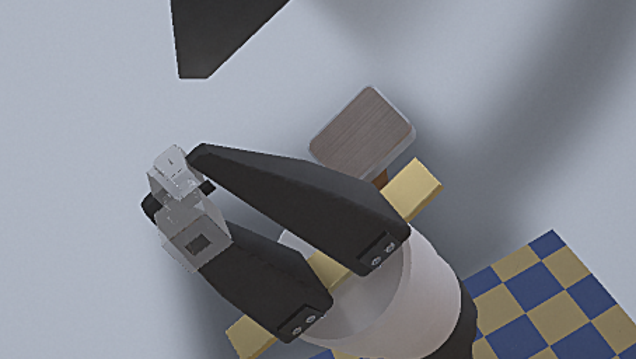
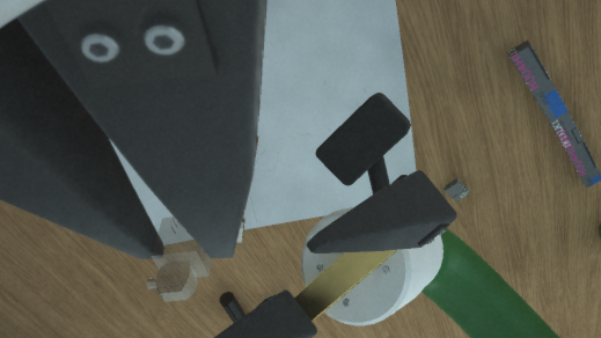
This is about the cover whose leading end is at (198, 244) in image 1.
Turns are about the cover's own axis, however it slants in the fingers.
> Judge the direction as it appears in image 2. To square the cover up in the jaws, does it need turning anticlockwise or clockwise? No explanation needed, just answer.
clockwise

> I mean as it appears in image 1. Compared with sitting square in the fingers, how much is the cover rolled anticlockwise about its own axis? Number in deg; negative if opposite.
-8

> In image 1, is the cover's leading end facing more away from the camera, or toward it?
toward

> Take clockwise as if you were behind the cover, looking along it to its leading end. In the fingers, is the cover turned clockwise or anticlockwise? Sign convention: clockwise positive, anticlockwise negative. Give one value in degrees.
-8

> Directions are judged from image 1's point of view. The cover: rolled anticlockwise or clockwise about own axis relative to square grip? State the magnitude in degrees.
clockwise, 8°
